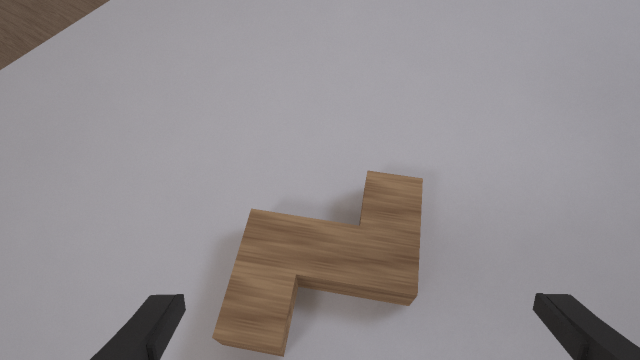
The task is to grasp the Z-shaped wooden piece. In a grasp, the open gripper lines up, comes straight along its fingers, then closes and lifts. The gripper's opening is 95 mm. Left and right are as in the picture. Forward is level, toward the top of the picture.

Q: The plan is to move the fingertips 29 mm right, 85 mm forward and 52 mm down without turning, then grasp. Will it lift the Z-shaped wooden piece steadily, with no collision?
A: No

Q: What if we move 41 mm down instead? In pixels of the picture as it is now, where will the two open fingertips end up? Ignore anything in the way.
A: (219, 329) and (480, 329)

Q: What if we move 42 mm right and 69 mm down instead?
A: (331, 341) and (554, 341)
